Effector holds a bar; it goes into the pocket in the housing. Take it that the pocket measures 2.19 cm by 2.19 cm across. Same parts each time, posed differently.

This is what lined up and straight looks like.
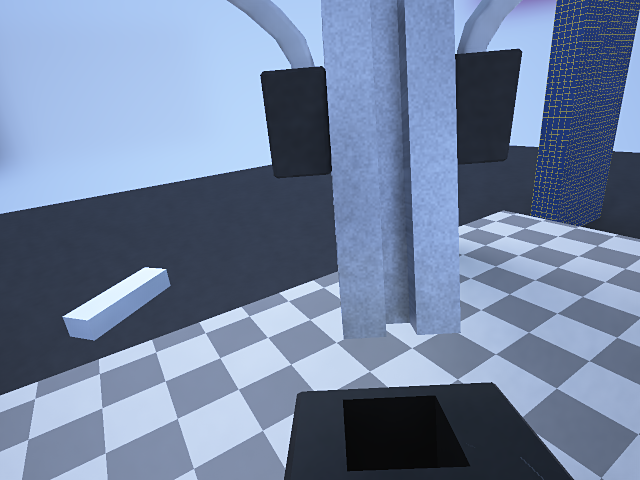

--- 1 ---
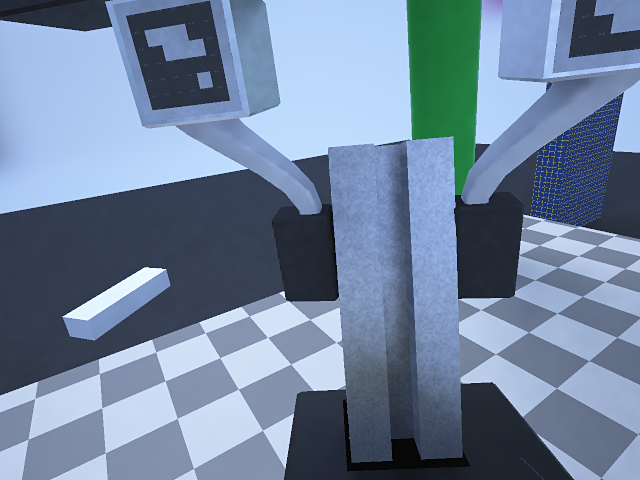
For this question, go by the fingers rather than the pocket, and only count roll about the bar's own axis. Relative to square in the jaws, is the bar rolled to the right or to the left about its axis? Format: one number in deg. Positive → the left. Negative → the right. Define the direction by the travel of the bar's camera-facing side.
-8
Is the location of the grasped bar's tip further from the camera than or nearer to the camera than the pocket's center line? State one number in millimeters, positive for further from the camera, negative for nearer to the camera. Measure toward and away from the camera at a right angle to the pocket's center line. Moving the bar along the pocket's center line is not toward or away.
0.2
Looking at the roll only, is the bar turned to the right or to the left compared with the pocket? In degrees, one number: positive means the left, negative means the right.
0
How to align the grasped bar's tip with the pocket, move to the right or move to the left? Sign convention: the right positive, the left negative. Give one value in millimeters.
0.1
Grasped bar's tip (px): (396, 424)
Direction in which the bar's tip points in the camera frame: [0.08, 0.99, 0.14]

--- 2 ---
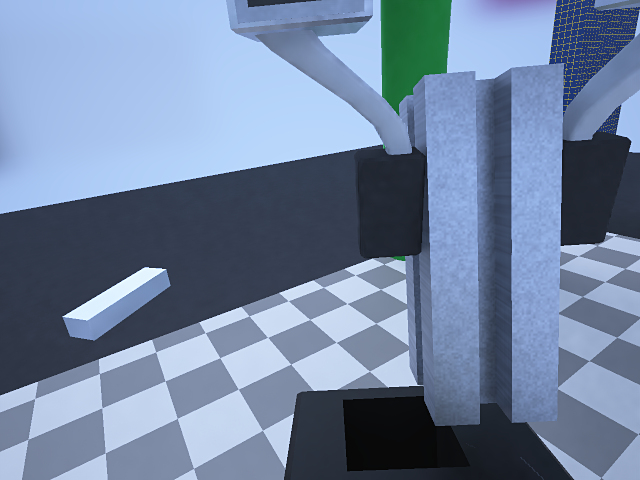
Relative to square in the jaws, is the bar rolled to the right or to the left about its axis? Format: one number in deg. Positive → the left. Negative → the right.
0
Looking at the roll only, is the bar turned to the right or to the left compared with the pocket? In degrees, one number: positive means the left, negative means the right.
0
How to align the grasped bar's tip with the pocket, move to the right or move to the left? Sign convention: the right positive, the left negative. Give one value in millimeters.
-14.7
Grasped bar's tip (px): (472, 389)
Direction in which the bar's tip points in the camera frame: [0.07, 0.99, 0.14]

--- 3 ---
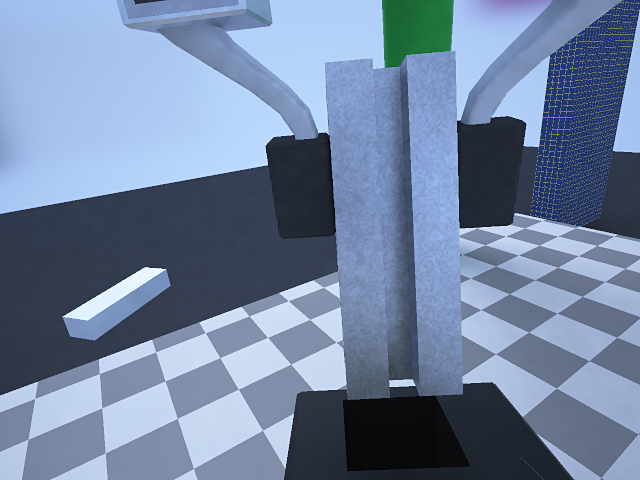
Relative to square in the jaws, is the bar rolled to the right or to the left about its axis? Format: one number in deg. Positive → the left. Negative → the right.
-4
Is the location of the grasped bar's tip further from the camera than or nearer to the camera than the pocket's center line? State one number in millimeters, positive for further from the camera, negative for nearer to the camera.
-0.4
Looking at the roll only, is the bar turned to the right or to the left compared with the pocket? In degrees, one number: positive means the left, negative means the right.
0
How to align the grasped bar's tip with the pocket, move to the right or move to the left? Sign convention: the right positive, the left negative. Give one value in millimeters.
-0.1
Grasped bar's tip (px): (394, 368)
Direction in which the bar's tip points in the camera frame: [0.07, 0.99, 0.14]

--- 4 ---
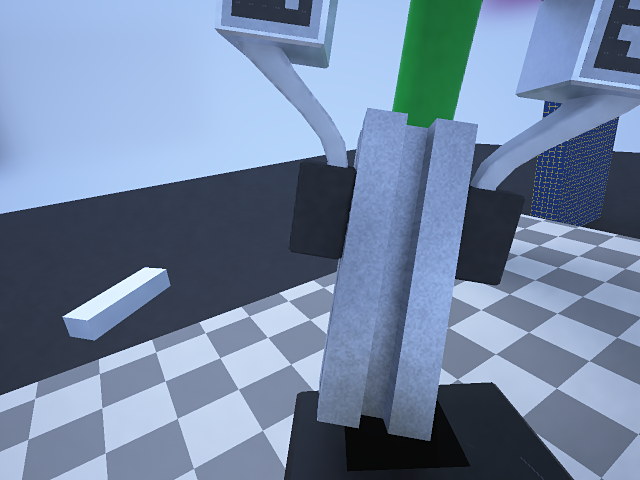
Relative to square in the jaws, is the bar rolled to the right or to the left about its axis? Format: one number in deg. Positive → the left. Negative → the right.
0
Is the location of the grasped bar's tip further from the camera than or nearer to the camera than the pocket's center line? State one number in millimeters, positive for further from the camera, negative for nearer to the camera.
-2.1
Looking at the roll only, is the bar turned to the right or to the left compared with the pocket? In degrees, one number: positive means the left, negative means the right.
0
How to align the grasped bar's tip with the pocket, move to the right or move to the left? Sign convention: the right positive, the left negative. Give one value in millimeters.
5.9
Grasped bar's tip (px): (367, 406)
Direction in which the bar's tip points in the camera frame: [-0.16, 0.99, -0.03]

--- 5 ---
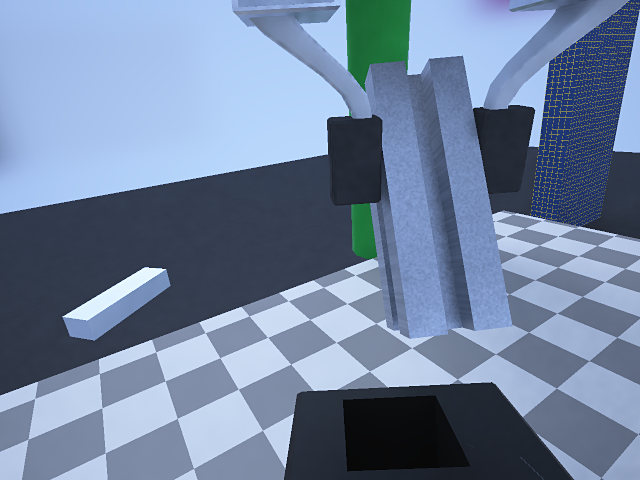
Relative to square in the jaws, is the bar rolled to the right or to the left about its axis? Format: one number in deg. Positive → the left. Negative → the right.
0
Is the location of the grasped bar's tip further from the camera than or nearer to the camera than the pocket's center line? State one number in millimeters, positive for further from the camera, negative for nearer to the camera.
8.9
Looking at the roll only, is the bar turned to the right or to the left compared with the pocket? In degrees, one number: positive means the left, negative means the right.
-5
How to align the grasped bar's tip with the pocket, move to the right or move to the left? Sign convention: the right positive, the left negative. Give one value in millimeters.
-10.0
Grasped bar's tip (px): (442, 326)
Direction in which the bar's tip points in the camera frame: [0.11, 0.98, -0.14]

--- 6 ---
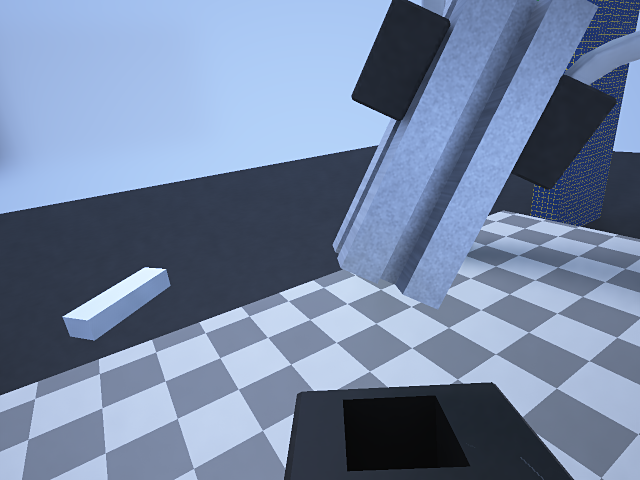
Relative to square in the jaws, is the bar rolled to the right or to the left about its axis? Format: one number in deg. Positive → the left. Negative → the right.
-4
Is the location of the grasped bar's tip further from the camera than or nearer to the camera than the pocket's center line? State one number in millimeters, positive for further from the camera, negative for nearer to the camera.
4.8
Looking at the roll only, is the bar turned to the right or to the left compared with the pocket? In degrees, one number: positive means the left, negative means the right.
-4
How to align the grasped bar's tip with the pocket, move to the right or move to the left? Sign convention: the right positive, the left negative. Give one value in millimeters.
2.1
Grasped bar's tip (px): (379, 273)
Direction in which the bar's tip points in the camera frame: [-0.41, 0.90, 0.16]
